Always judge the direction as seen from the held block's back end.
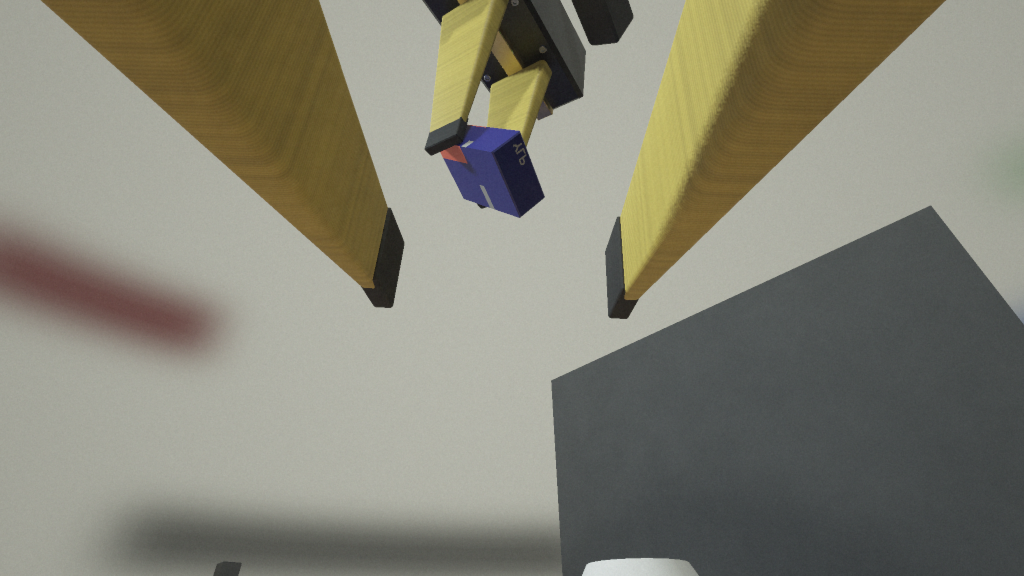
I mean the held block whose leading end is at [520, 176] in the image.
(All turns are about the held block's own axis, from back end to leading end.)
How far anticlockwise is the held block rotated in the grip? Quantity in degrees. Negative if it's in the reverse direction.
+17
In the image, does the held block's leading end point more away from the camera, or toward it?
toward
